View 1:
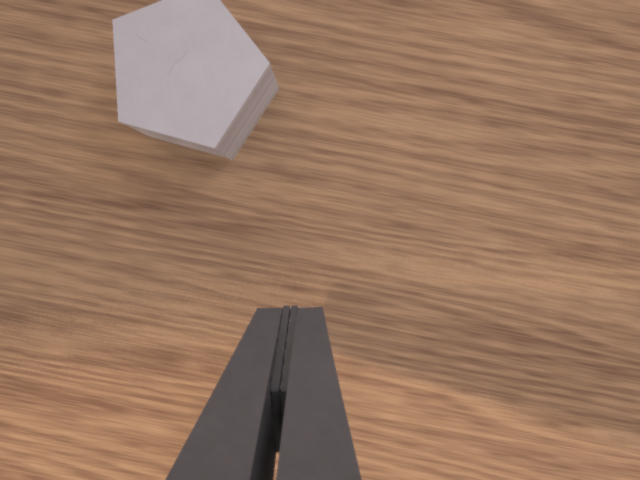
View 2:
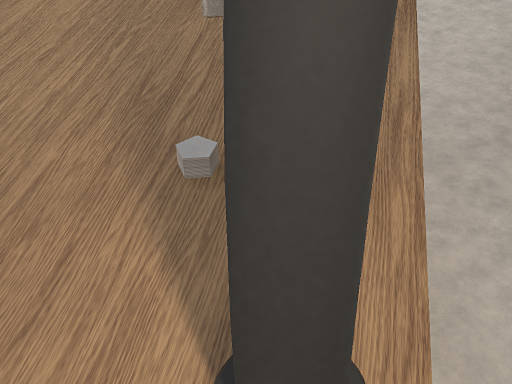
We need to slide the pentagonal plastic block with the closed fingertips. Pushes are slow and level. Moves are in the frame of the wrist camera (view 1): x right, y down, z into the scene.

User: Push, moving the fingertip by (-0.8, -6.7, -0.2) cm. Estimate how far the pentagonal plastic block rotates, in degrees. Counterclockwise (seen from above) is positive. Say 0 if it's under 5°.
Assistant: 32

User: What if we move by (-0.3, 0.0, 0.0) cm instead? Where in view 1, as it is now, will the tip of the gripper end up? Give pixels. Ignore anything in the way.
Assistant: (281, 332)

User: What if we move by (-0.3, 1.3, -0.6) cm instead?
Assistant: (277, 390)

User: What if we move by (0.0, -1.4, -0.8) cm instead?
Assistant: (290, 279)
